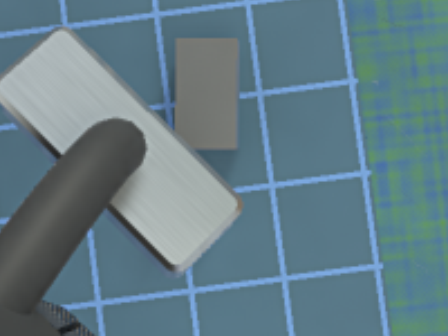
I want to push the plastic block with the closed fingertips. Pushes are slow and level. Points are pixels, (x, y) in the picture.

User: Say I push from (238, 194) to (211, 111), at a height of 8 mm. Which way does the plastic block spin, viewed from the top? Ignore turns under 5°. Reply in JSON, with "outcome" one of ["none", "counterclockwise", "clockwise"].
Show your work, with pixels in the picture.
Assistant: In the picture, it goes mostly up.
The center of mass is at (208, 95).
The push's line passes through the center of mass.
Pushing up, through the center of mass, slides it with almost no turn.
Answer: {"outcome": "none"}
